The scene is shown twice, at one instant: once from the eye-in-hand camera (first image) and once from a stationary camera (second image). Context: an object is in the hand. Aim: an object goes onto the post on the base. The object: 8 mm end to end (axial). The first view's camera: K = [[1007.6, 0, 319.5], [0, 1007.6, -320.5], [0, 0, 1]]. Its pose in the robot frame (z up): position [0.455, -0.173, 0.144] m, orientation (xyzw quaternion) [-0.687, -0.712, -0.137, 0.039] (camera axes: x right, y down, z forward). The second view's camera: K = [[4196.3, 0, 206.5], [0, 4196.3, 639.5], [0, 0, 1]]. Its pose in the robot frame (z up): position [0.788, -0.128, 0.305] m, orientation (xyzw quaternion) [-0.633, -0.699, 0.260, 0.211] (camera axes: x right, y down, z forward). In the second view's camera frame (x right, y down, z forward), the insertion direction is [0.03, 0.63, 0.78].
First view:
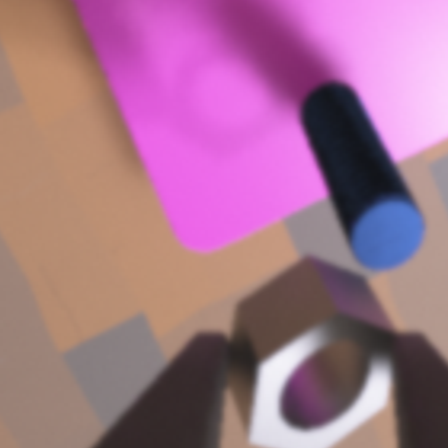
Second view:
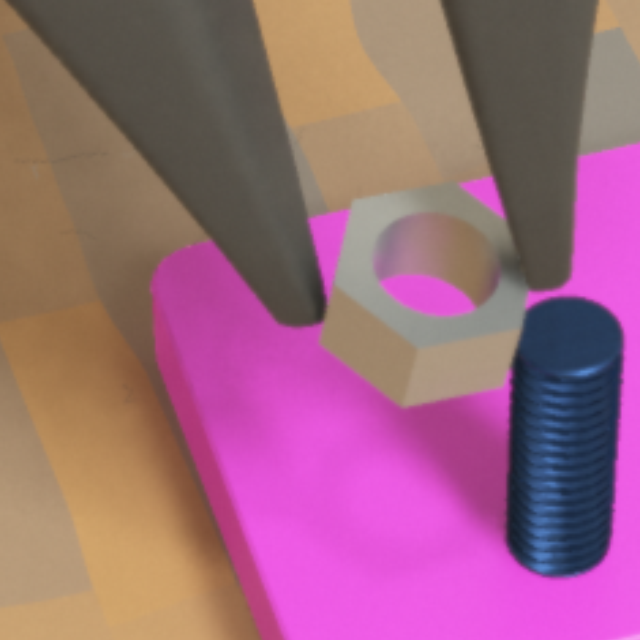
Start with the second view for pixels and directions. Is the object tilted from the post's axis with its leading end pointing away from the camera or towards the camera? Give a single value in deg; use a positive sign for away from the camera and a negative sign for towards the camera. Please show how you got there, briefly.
Leading end at [419, 325]
10 mm back along its center line: [439, 252]
If it were straight, that would be at [419, 242]
The difference has a component of 7.8 px towards the camera
At about 8.64 px/mm, that's 7.8 / 8.64 = 0.9 mm
Its back end leans asin(0.9 / 10) = 5° that way, so its leading end points away from the camera
=> 5
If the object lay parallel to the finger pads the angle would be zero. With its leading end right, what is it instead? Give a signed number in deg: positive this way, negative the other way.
-23
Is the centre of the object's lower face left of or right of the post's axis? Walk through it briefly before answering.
Leading end at [419, 325], post at [568, 333]
Gap along the axis ≈ 5.4 mm
Pushed straight on, it lands at [418, 368]
Its miss has a component of 148.6 px left
Scale that way ≈ 11.61 px/mm
Offset = 148.6 / 11.61 = 12.8 mm
=> left
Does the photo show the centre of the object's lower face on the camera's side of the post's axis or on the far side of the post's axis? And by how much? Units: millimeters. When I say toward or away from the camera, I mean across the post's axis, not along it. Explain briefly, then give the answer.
The second view: leading end at [419, 325], post at [568, 333]
The first view: leading end at [295, 323], post at [388, 236]
Let g be the gap along the axis, d the offset away from the second view's camera, and s the offset to the right in the second view
s ≈ -12.8 mm
In the second view it looks 0.1 mm out along the axis: 0.68 g + 0.73 d + 0.02 s = 0.1
In the first view it looks 2.9 mm out along the axis: 0.65 g - 0.7 d + 0.3 s = 2.9
Solving: g = 5.4 mm, d = -4.6 mm
=> 4.6 mm to the camera's side
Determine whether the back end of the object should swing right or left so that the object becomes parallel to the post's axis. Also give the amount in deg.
10° left
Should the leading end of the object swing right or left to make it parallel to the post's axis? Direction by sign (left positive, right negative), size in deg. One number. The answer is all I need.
-10
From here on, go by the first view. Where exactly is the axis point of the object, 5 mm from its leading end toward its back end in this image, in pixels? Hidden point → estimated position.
[312, 359]
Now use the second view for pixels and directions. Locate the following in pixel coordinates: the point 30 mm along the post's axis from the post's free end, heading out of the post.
[580, 79]
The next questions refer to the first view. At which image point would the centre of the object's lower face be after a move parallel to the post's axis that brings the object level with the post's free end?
[285, 288]
